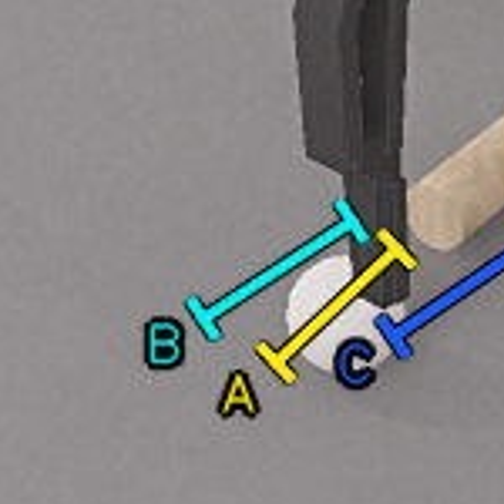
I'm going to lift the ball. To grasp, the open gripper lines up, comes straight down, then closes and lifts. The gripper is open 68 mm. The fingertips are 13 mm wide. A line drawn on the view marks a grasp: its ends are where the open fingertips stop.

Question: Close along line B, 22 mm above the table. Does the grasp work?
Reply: No.
